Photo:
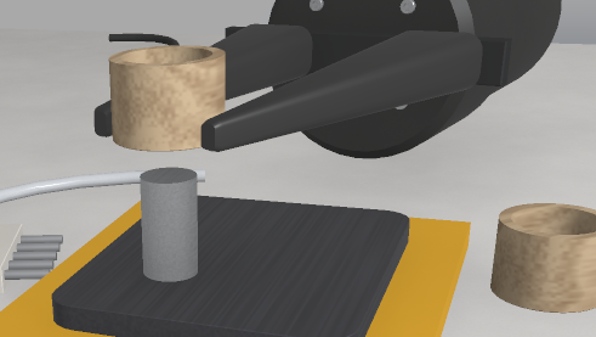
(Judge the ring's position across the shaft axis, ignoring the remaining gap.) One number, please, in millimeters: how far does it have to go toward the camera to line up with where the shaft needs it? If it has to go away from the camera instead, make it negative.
+7.2 mm
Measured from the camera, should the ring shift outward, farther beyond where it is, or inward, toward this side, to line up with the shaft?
Inward
